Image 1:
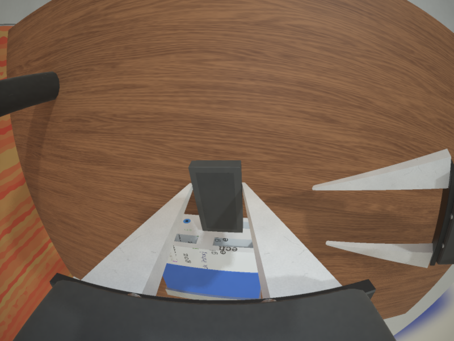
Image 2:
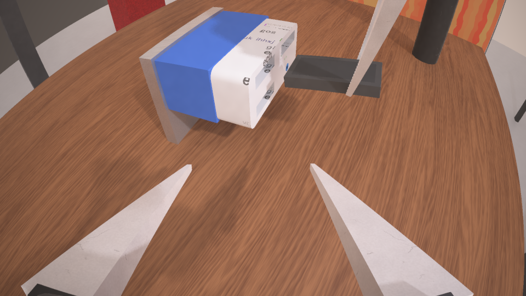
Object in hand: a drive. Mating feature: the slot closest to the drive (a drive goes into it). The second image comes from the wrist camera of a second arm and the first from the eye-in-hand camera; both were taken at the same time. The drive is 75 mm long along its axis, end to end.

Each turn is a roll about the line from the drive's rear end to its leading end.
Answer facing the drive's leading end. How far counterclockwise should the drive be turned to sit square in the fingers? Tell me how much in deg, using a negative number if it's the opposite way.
-7
